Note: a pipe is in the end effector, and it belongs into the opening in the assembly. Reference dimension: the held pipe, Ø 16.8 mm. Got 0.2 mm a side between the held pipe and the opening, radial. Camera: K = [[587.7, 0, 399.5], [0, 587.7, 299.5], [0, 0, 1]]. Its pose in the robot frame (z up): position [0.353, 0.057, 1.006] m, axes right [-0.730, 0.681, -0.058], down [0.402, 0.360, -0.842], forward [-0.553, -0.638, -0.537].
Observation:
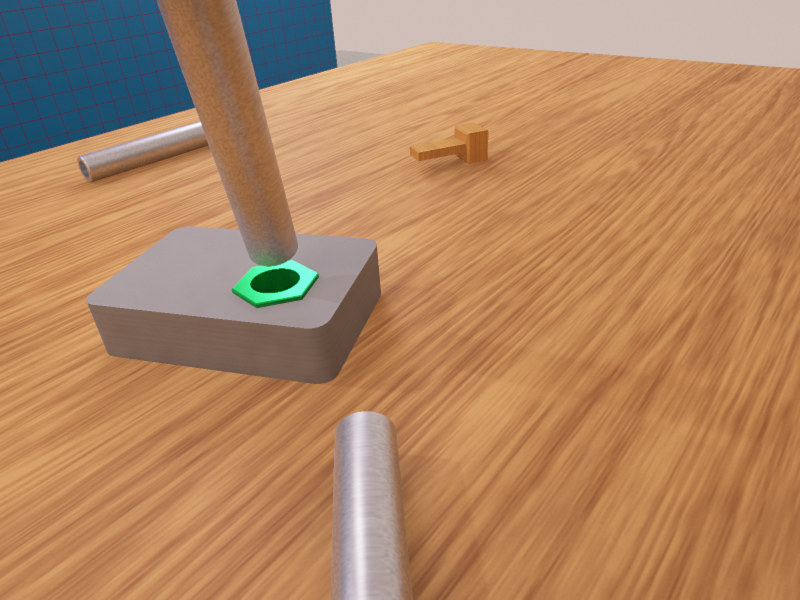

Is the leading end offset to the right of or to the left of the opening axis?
Right

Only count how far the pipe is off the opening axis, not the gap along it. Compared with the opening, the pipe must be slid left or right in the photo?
Left

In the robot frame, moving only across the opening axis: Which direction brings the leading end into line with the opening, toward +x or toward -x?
+x

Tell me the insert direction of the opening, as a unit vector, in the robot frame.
[0.00, 0.00, -1.00]

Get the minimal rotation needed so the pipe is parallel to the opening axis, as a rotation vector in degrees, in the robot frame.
[15, -13, 0]

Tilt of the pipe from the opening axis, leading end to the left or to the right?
Right

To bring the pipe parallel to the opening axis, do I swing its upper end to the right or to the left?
Right

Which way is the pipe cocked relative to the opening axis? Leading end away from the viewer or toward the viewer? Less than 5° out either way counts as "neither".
Away

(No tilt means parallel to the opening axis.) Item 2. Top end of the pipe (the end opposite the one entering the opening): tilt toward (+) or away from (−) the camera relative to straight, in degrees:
19°

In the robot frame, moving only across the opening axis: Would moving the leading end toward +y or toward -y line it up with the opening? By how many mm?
0.0 mm
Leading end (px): [273, 247]
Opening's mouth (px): [275, 280]
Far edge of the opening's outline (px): [273, 268]
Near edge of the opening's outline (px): [277, 292]
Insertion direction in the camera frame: [0.06, 0.84, 0.54]
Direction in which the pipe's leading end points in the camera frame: [0.04, 0.61, 0.79]
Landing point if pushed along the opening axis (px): [279, 278]
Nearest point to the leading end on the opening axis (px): [269, 249]
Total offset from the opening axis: 1.5 mm
